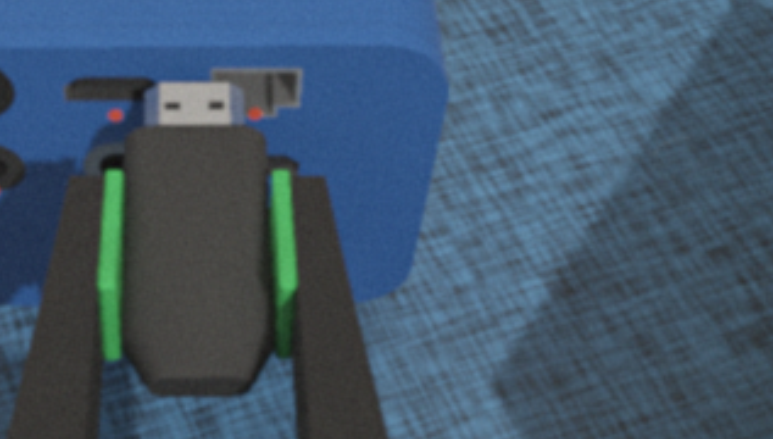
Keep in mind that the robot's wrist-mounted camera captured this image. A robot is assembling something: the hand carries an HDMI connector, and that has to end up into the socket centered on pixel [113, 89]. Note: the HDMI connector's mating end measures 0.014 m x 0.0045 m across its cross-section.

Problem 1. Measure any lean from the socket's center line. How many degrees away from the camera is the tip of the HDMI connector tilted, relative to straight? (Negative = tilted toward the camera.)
-5°
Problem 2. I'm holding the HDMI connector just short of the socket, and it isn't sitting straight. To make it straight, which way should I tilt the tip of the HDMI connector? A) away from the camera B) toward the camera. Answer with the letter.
A
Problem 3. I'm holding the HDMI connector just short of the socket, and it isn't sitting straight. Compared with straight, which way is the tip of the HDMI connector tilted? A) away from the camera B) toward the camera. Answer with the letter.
B
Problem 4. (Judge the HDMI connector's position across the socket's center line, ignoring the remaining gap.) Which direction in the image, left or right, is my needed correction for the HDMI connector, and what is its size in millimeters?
Left, 12 mm
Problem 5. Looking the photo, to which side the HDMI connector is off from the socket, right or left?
Right
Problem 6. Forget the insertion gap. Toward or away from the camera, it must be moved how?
Away from the camera
